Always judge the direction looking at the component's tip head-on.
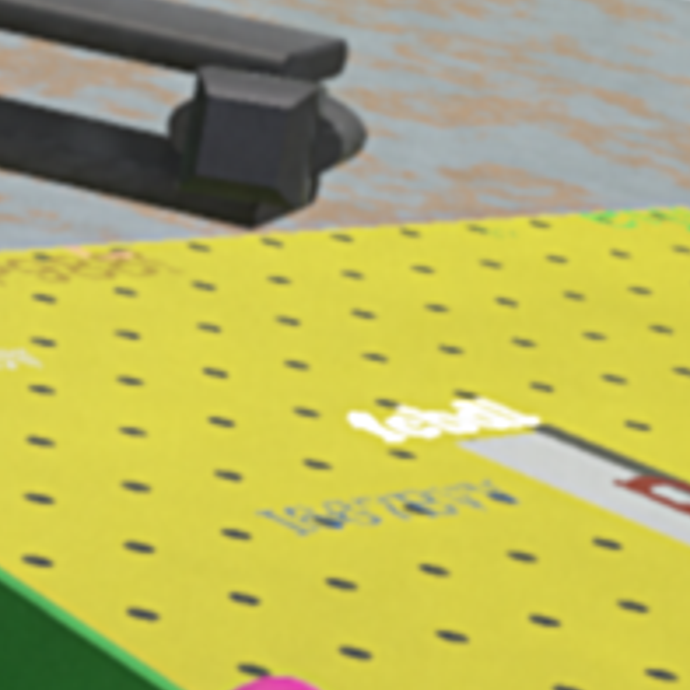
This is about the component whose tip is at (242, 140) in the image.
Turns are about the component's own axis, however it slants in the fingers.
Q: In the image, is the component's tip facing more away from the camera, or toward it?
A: toward
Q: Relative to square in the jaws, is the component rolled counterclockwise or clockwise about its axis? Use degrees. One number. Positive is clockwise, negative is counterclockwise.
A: -2
